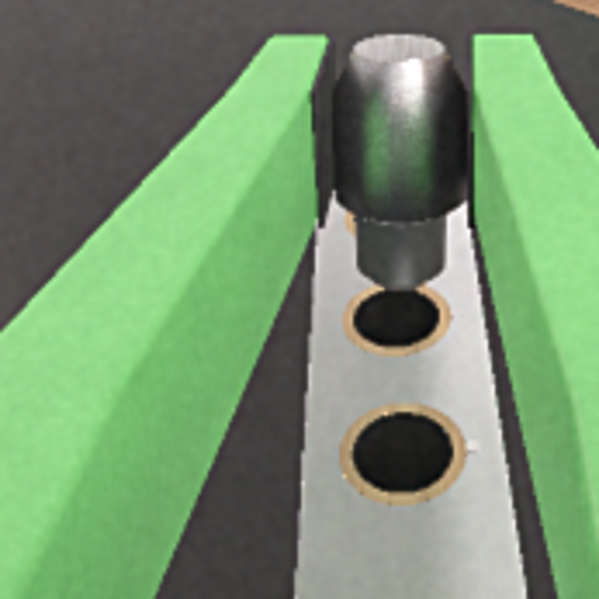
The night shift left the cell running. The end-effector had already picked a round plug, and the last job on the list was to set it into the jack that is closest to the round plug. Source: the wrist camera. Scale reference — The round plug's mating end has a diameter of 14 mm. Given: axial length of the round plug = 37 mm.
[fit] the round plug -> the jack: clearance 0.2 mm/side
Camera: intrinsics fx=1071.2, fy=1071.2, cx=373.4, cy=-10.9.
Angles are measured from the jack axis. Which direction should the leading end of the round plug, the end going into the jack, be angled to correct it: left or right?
right
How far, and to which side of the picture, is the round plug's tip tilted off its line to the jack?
3.3° to the left
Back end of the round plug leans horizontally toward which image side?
Right
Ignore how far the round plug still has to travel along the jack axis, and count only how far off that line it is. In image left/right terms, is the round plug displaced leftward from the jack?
No
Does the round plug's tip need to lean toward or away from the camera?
It needs to lean away from the camera.
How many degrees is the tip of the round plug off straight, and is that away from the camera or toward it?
9.7°, toward the camera
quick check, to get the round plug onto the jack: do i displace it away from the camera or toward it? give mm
away from the camera, 5 mm
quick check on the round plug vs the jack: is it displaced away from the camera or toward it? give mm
toward the camera, 5 mm
